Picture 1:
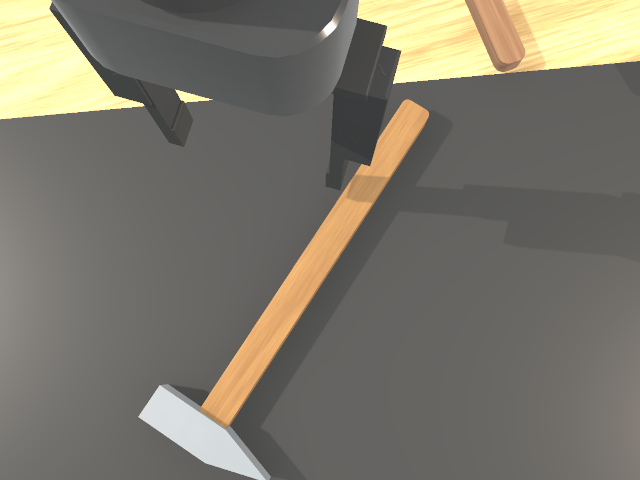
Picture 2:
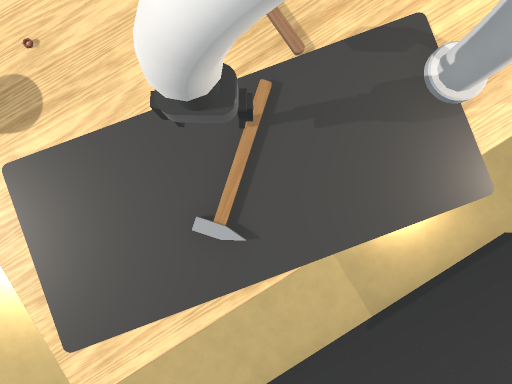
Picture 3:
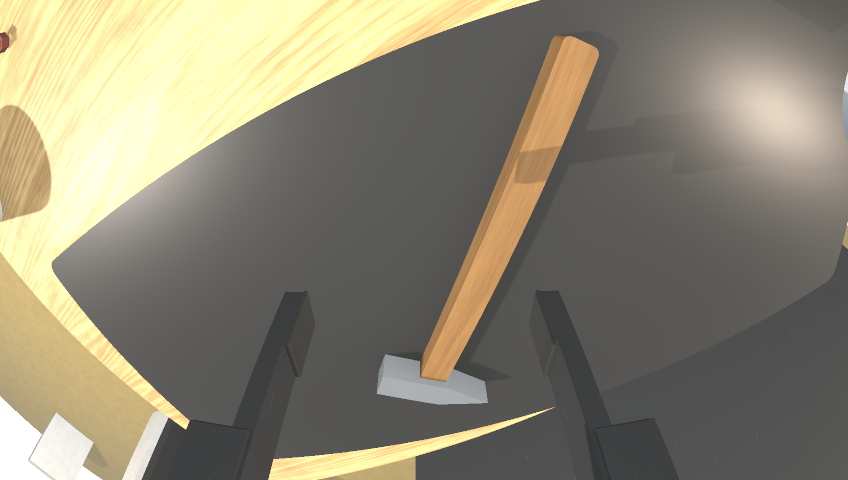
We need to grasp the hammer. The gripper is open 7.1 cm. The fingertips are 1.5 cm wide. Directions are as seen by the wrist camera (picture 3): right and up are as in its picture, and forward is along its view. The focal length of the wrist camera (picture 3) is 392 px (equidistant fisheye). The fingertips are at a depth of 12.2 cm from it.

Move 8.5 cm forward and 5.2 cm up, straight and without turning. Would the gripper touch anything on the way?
Yes
